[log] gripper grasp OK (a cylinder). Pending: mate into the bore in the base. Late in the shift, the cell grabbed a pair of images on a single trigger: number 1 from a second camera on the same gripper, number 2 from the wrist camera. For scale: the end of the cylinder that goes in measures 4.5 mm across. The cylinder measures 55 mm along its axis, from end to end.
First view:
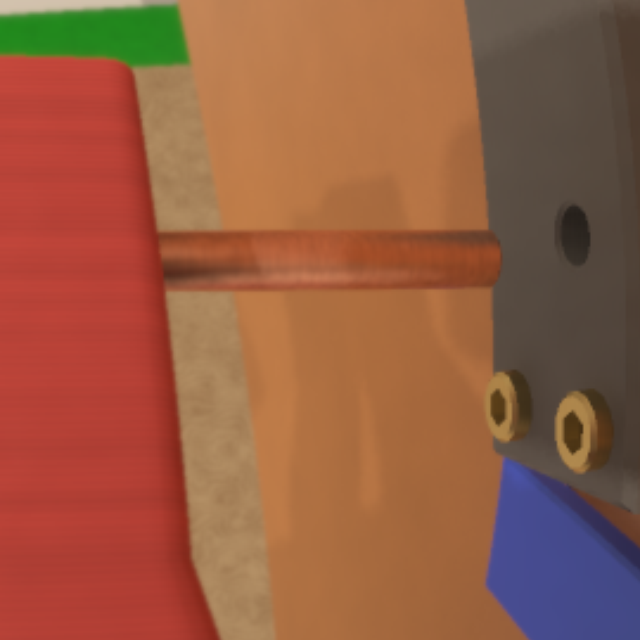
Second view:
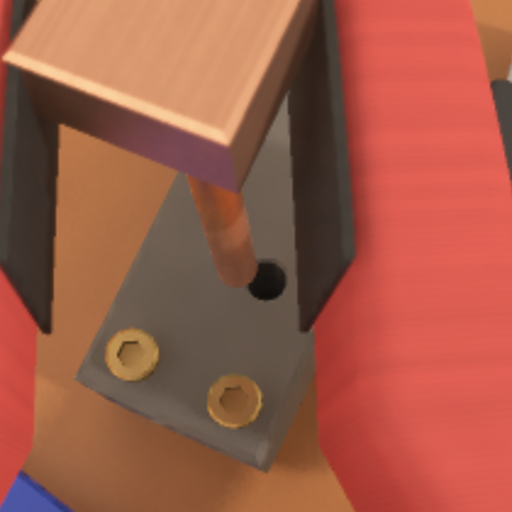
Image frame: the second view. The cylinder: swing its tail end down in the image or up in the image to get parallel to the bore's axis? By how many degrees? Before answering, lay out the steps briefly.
Leading end at [237, 269]
50 mm back along its center line: [176, 34]
If it were straight, that would be at [178, 77]
The difference has a component of 43.9 px up in the image
At about 13.55 px/mm, that's 43.9 / 13.55 = 3.2 mm
Its tail end leans asin(3.2 / 50) = 4° that way, so its leading end points down in the image
Final answer: down, 4°

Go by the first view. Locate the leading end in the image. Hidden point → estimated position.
[491, 258]

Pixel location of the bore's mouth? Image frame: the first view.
[571, 236]

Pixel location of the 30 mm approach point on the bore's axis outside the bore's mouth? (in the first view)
[206, 261]

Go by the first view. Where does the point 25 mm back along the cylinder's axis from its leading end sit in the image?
[183, 261]

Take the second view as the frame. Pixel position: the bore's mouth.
[266, 280]

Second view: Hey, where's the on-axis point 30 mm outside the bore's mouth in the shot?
[250, 200]

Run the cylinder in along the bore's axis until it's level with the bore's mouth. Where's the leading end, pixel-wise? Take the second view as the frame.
[241, 282]

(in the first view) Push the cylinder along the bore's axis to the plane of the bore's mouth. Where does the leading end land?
[555, 253]
